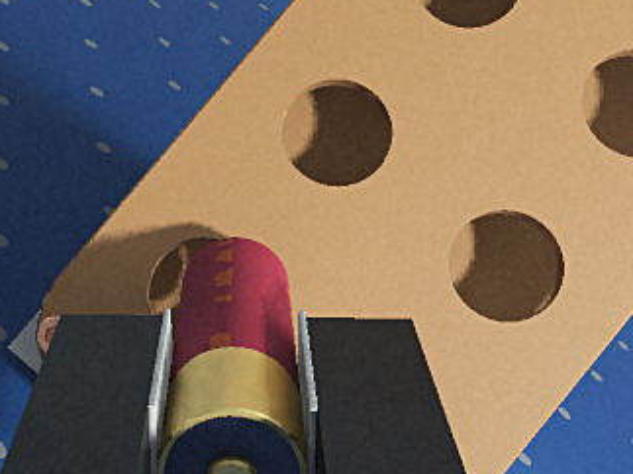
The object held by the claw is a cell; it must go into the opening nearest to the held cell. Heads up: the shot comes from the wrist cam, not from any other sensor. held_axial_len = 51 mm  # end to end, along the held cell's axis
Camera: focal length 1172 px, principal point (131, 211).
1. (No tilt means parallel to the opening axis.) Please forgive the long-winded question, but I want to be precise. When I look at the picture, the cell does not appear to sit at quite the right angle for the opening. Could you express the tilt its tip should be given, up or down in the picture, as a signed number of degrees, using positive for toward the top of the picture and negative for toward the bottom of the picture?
-26°

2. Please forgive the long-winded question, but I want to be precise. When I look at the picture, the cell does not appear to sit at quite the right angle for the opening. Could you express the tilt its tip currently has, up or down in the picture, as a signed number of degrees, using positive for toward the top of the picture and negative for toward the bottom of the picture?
+26°

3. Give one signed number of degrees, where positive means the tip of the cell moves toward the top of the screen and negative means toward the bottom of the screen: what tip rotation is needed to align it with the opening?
-26

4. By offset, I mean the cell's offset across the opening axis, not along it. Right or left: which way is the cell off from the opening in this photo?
It's off to the right.

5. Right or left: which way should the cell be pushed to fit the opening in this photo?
It should be pushed to the left.
